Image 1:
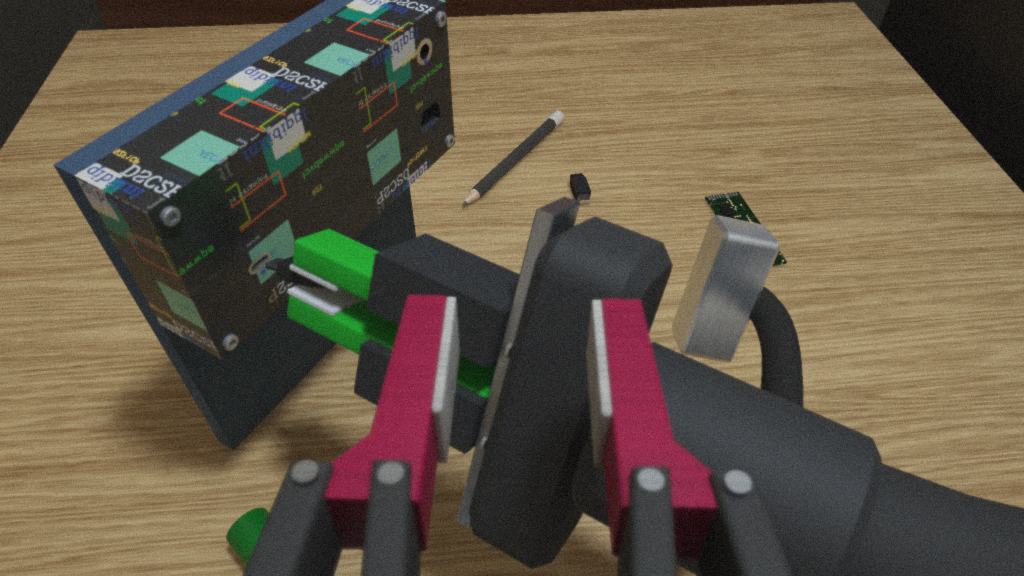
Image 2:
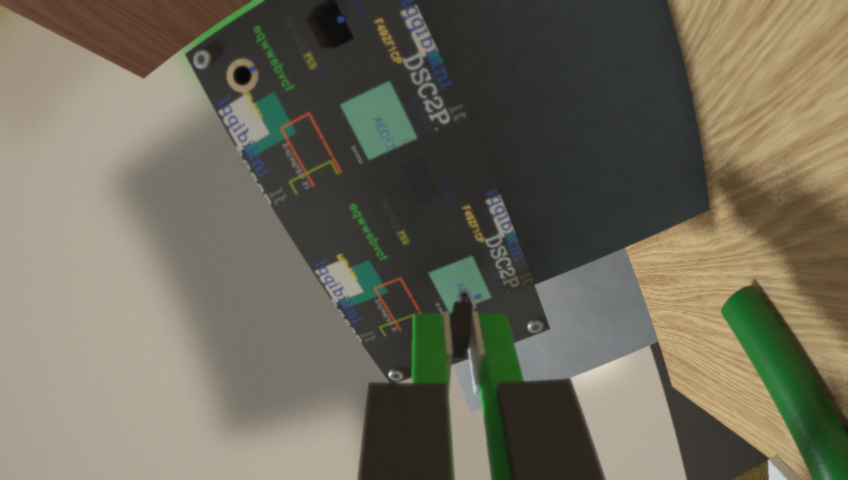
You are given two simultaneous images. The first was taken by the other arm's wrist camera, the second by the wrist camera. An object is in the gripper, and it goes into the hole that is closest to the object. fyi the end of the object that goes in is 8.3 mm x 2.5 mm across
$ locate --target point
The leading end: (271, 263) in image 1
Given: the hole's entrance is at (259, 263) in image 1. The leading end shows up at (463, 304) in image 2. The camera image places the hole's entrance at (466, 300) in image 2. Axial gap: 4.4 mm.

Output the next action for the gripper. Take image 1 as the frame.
Tilt the object's tail end 11 degrees toward the bottom of the picture, pivoting on its leading end. Roll it 25 degrees anticlockwise, as seen from its tail end. Move the object 2 mm toward the bottom of the picture. Then push it straight in.
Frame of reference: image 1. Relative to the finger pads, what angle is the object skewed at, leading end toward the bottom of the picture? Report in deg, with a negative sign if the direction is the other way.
9
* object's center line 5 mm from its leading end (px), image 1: (282, 265)
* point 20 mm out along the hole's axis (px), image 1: (300, 283)
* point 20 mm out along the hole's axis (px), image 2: (471, 334)
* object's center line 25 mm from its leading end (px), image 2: (458, 343)
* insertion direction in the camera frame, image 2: [-0.01, -0.46, 0.89]
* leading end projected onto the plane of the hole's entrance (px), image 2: (462, 297)
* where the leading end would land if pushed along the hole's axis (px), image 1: (262, 258)
